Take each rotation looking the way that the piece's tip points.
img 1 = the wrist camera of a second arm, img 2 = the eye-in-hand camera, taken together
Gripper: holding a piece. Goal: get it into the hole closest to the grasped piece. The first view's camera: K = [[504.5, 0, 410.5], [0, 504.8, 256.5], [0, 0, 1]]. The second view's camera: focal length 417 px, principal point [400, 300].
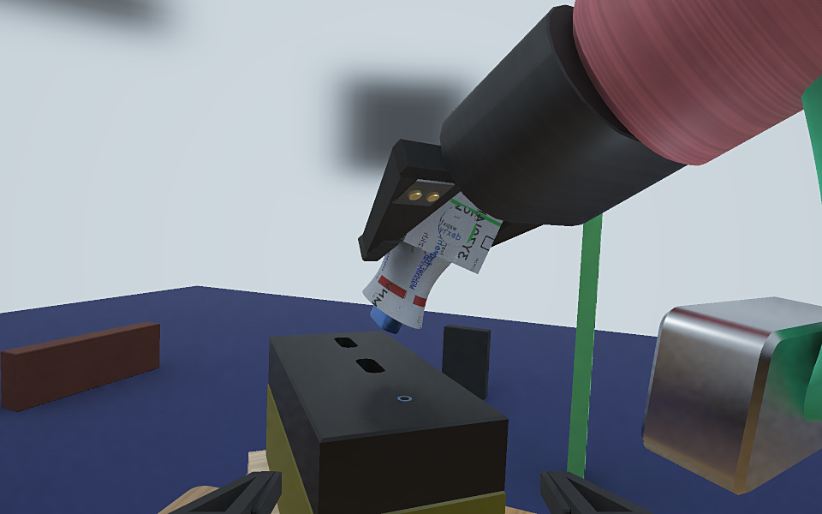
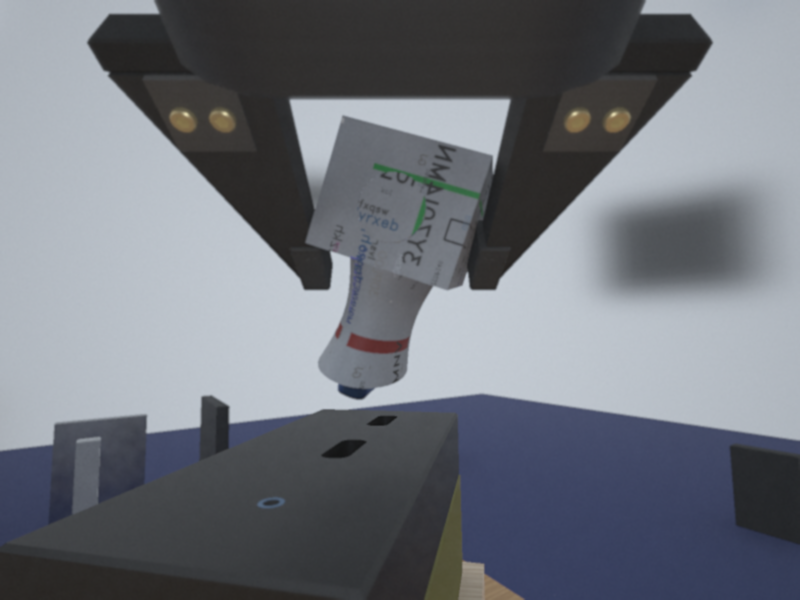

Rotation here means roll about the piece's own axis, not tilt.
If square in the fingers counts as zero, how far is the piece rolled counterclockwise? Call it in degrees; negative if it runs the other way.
-13
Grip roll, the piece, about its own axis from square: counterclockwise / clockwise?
Clockwise
